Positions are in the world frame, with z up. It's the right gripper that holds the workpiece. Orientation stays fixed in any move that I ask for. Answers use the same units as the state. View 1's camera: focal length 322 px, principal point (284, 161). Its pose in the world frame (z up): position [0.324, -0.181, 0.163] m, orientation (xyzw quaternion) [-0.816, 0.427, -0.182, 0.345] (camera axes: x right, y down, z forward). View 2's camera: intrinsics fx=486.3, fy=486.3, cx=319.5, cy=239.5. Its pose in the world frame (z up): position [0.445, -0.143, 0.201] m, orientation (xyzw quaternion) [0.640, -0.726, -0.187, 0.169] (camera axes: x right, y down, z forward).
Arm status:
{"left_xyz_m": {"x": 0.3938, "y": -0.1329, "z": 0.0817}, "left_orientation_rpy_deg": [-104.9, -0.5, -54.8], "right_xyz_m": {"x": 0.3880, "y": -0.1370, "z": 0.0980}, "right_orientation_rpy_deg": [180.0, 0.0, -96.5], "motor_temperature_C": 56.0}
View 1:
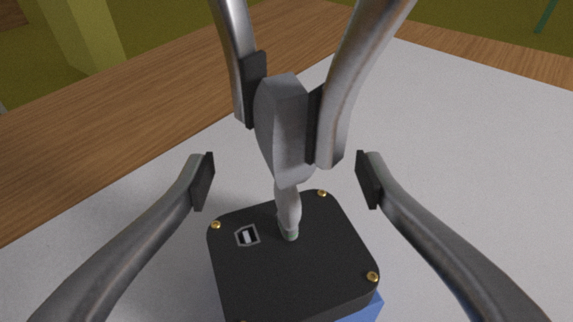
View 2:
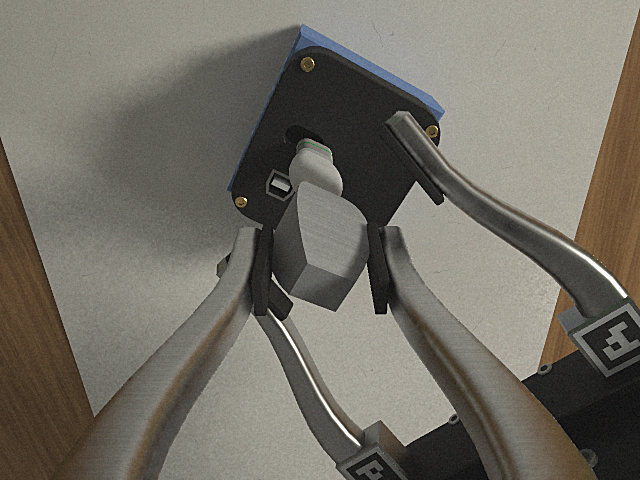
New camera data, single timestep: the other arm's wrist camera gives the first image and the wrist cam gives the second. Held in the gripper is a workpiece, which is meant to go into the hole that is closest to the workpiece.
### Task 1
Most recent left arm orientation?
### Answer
[-104.9, -0.5, -54.8]
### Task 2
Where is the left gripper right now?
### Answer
{"x": 0.3938, "y": -0.1329, "z": 0.0817}
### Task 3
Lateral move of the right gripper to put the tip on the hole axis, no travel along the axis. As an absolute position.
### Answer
{"x": 0.3911, "y": -0.1338, "z": 0.0980}
